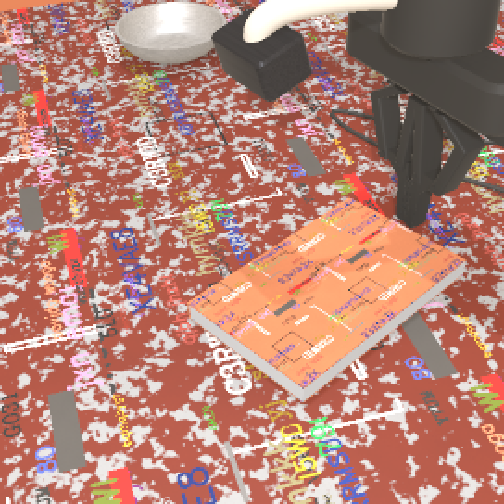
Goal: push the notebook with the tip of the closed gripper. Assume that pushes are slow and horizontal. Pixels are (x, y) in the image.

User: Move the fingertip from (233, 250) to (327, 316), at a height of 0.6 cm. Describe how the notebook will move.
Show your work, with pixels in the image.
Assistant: In the image, it goes mostly right.
The center of mass is at (329, 288).
The push's line passes below the center of mass.
Pushing right, below the center of mass, turns it counterclockwise.
Answer: It slides, and turns counterclockwise by about 30° (seen from above).
